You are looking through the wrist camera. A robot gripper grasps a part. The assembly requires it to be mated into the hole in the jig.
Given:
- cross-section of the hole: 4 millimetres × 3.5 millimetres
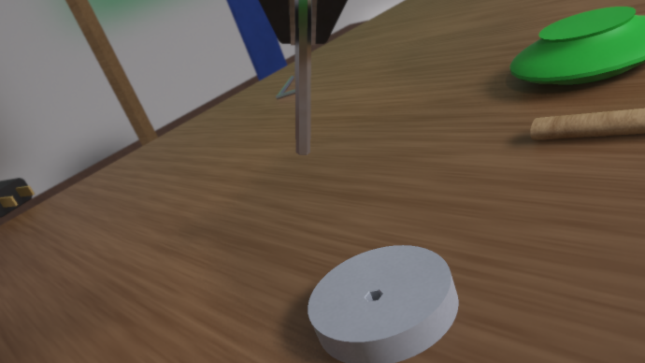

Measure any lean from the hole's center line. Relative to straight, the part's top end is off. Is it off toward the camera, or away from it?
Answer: toward
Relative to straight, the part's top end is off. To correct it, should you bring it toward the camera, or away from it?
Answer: away
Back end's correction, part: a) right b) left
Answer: b
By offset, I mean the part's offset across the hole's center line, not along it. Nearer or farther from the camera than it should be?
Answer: farther
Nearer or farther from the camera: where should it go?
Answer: nearer
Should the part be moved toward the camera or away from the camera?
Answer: toward the camera
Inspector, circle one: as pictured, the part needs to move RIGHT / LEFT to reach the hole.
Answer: Right
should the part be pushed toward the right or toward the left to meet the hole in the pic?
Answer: toward the right
